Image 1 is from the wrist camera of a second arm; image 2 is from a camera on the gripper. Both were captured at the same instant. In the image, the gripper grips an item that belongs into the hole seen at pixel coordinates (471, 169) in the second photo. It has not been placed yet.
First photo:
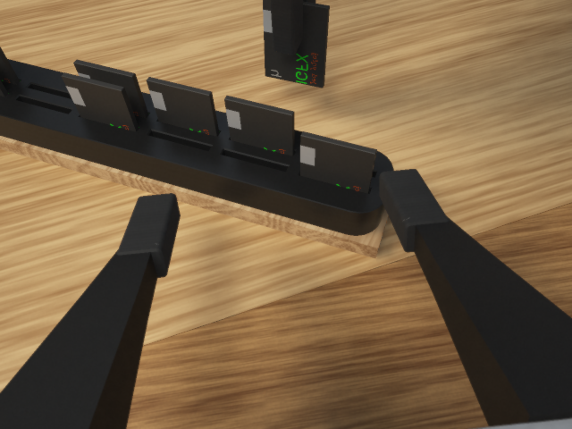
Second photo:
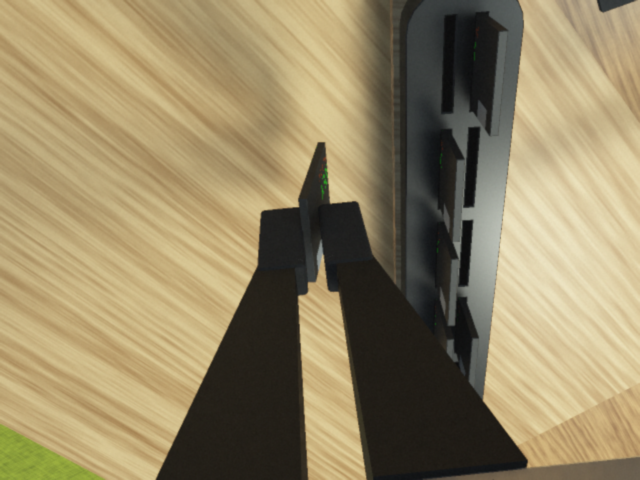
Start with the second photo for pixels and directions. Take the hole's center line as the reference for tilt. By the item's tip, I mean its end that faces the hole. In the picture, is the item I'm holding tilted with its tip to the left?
No
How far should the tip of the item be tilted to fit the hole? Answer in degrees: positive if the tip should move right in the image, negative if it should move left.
-8°
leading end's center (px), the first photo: (294,81)
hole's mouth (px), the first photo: (254,159)
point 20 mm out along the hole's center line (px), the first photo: (250,118)
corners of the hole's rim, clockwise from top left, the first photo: (224,148), (288,165), (285,171), (221,153)
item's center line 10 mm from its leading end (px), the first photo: (294,58)
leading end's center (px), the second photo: (324,180)
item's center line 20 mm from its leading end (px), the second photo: (314,217)
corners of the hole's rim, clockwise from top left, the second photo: (469,128), (478,127), (473,206), (464,206)
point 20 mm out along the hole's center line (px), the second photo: (488,202)
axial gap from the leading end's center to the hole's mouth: 1.5 mm
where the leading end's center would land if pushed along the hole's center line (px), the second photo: (324,178)
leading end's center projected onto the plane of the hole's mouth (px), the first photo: (294,84)
